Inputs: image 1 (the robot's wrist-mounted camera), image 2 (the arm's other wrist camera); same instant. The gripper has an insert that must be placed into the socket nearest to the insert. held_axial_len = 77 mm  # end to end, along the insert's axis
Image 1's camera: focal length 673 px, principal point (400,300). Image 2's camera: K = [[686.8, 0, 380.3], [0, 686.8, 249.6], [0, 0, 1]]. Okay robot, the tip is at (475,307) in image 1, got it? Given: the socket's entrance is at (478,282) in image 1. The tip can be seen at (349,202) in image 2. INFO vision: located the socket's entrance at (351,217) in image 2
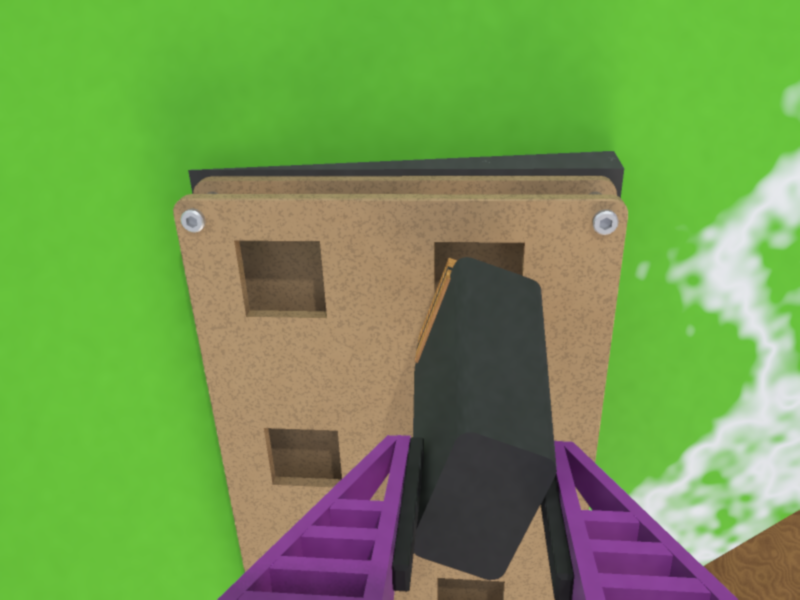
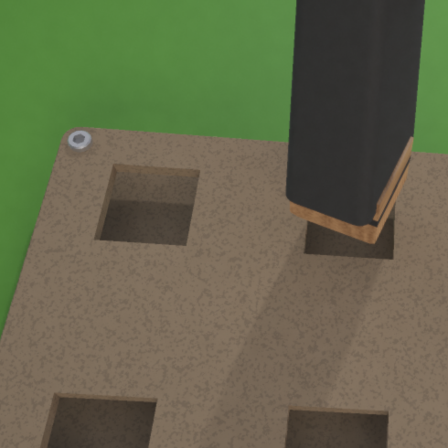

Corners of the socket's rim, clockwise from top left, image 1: (433,241), (524,242), (520,321), (434,320)
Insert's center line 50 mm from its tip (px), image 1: (478,411)
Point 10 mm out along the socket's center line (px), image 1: (478,300)
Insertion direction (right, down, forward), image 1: [0.09, -0.47, 0.88]
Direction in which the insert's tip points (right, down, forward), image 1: [0.09, -0.36, 0.93]
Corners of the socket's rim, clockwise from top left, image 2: (311,177), (395,183), (393,259), (303,253)
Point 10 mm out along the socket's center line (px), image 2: (352,197)
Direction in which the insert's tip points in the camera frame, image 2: [-0.08, 0.55, 0.83]
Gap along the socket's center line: 10.2 mm
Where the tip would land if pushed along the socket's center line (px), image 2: (347,223)
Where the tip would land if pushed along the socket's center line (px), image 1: (475,288)
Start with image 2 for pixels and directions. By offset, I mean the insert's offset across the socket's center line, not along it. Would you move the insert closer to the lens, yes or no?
No
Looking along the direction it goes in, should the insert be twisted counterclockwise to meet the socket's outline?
Yes.
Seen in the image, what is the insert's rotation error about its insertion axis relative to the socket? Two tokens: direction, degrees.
clockwise 20
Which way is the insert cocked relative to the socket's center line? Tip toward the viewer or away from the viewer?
Toward
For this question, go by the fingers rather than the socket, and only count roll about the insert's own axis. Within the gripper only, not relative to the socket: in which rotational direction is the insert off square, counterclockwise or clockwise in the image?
Clockwise
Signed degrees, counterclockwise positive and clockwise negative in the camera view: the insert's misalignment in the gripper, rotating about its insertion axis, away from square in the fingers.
-20°
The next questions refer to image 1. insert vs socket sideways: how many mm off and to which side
0.8 mm, left
